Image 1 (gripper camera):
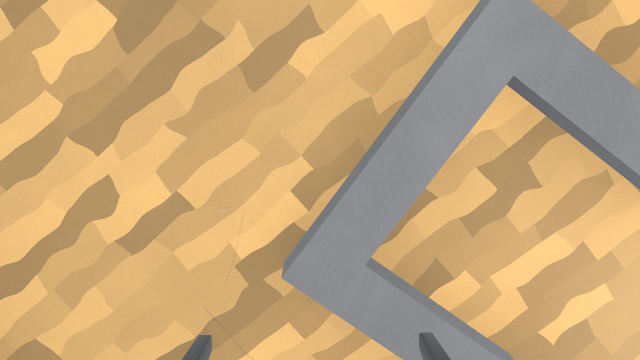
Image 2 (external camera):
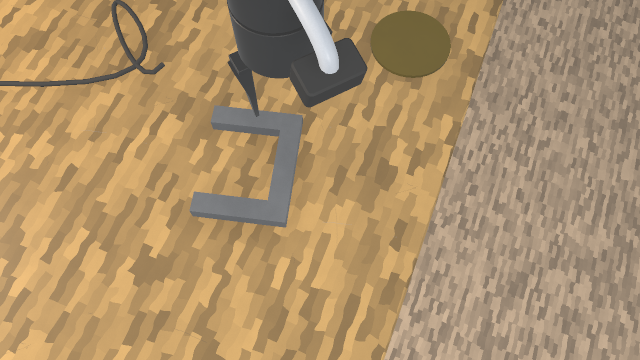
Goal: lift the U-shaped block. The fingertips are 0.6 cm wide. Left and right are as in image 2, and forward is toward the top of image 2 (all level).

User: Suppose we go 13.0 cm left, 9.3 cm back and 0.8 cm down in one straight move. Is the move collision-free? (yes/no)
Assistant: yes
